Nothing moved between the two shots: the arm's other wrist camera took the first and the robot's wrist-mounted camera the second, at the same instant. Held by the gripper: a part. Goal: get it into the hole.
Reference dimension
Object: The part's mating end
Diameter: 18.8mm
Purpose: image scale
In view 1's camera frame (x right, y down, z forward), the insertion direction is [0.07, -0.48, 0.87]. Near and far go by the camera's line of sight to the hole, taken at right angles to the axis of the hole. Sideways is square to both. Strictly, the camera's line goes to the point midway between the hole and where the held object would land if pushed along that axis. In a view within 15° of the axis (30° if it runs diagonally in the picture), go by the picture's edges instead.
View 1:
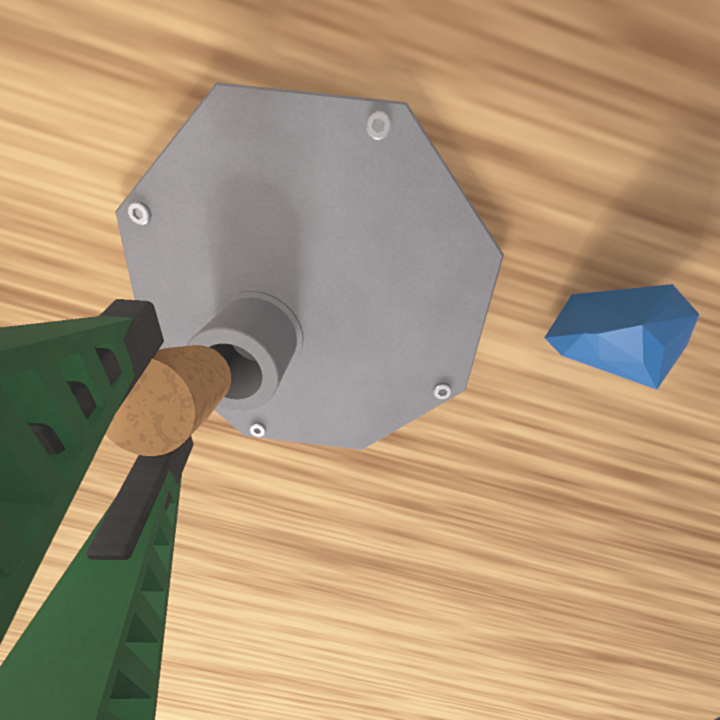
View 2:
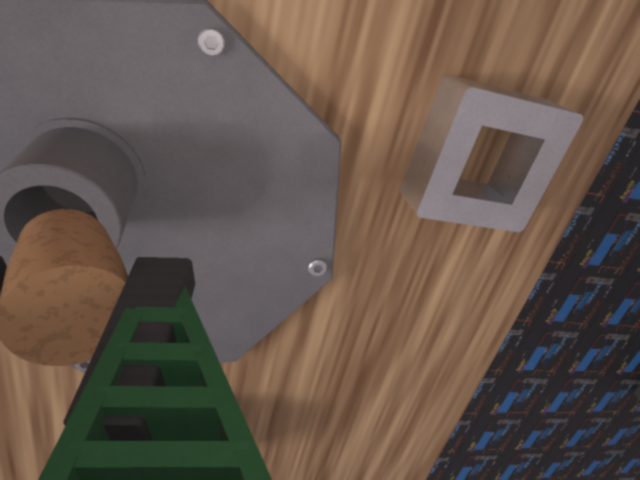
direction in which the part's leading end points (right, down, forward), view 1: [0.03, -0.21, 0.98]
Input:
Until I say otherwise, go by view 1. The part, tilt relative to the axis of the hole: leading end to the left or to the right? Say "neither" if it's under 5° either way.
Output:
right
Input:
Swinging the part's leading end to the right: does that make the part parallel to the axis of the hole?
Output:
no
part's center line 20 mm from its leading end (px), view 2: [70, 304]
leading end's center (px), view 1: [200, 375]
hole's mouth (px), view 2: [53, 224]
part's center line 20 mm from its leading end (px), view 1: [154, 401]
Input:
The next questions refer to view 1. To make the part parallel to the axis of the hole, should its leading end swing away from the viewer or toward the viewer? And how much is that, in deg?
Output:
toward, 14°
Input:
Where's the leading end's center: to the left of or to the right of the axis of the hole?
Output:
left
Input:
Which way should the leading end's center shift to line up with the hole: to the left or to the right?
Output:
right
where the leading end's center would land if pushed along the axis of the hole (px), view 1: [220, 352]
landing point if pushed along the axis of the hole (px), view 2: [82, 214]
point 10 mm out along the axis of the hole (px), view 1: [216, 391]
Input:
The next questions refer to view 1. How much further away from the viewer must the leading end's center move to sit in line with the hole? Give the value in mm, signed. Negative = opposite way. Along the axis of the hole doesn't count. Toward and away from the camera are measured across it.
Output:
4.0
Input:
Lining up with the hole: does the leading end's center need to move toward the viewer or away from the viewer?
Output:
away
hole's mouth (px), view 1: [230, 372]
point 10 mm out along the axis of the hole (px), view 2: [37, 248]
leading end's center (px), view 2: [65, 244]
